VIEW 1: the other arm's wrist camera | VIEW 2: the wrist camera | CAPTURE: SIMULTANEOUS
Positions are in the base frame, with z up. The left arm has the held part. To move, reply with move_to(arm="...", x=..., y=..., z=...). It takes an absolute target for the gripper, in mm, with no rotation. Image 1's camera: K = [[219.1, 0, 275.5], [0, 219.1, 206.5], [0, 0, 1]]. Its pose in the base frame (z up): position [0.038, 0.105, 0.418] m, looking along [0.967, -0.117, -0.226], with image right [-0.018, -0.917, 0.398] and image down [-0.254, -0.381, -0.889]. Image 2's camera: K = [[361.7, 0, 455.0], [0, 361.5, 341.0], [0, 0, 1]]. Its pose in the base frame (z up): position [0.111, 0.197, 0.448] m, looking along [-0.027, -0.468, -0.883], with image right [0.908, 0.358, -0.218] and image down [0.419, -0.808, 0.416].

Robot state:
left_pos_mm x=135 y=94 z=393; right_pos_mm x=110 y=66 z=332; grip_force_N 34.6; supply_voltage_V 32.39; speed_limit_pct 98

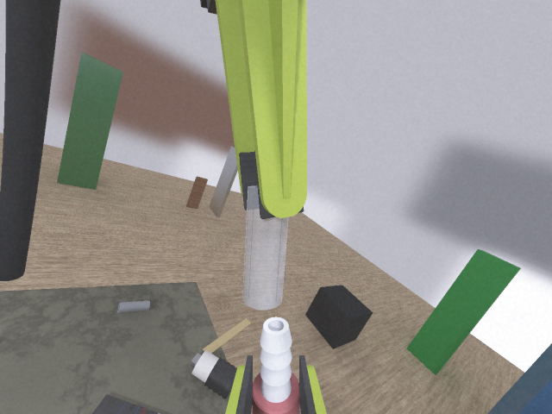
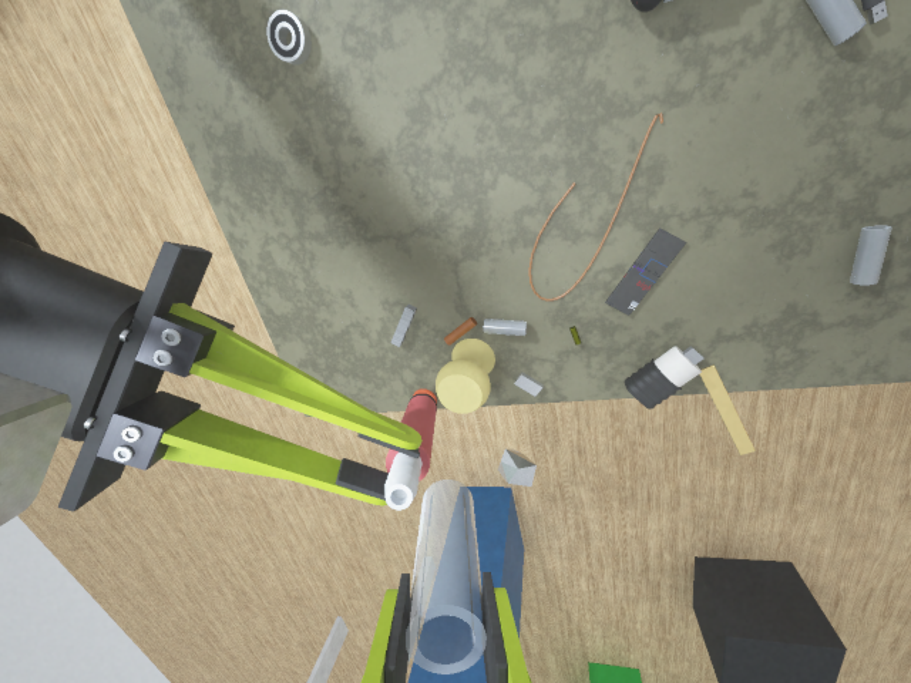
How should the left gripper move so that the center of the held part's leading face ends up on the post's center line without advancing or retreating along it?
move_to(arm="left", x=117, y=89, z=397)
